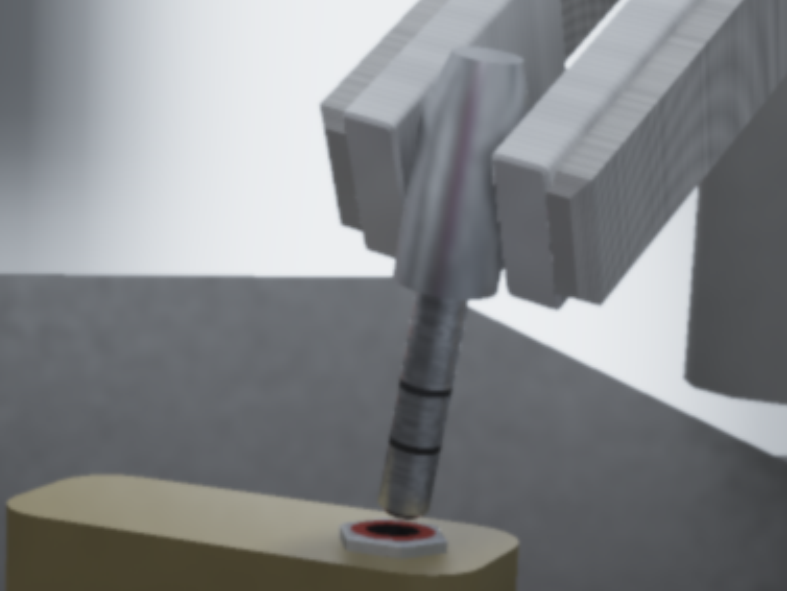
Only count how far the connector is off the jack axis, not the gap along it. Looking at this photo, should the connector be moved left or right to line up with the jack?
It should be moved left.
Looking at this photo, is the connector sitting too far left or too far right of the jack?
It's sitting too far right.
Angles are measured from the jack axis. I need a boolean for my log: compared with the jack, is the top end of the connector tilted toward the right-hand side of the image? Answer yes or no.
yes
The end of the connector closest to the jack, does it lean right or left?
It leans left.
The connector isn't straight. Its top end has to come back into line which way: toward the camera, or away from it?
away
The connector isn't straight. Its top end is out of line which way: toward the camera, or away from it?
toward
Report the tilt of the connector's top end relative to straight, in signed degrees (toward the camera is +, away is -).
+9°
